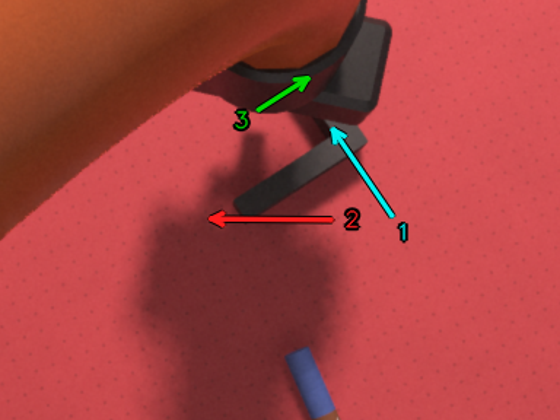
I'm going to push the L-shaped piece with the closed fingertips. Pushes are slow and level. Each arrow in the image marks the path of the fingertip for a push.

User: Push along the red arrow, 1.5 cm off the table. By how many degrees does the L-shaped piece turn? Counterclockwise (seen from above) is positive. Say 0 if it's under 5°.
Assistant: -11
